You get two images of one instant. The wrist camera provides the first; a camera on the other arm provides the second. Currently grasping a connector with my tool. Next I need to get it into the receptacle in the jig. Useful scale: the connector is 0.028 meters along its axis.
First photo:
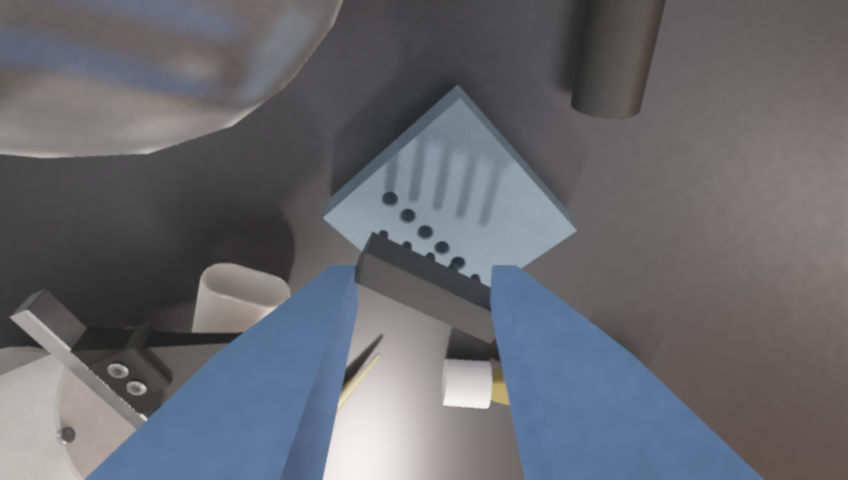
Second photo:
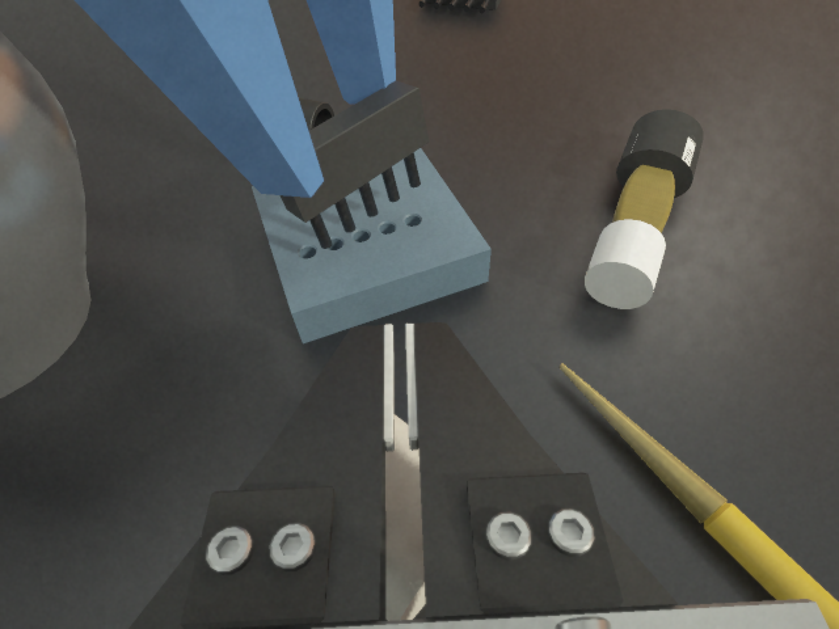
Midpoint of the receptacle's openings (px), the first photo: (425, 232)
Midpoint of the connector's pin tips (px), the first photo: (430, 256)
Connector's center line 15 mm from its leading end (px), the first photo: (430, 278)
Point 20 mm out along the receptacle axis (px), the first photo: (424, 268)
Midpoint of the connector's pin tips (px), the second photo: (372, 213)
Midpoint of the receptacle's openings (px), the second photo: (361, 235)
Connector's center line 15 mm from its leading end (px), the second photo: (357, 166)
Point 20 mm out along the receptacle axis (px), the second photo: (351, 178)
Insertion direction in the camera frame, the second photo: [0.04, 0.61, 0.79]
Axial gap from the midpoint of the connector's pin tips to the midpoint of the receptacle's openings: 8.0 mm
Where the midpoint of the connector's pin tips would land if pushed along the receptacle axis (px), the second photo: (375, 234)
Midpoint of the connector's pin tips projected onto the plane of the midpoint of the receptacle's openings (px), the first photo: (430, 242)

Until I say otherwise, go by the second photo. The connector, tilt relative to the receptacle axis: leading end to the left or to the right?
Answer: Right

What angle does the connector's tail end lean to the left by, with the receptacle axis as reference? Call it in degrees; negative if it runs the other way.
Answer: 8

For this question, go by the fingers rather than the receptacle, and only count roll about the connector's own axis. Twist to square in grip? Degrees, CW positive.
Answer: -27°

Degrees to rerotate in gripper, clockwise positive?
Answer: -27°

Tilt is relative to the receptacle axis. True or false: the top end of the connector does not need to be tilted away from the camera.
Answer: True

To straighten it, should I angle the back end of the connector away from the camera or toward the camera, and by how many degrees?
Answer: Toward the camera, 6 degrees

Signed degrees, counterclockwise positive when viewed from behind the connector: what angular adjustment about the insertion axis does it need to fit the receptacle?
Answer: -20

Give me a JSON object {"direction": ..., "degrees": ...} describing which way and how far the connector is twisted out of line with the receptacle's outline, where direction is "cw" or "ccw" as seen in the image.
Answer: {"direction": "ccw", "degrees": 20}

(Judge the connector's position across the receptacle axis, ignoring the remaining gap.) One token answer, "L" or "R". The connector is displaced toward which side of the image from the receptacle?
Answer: R

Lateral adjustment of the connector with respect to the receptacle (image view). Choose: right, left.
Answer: Left

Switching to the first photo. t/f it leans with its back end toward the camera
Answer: true

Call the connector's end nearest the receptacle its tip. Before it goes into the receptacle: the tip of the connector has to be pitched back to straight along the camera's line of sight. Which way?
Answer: Toward the lens

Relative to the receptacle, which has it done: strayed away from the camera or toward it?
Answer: away

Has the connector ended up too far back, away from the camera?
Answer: Yes
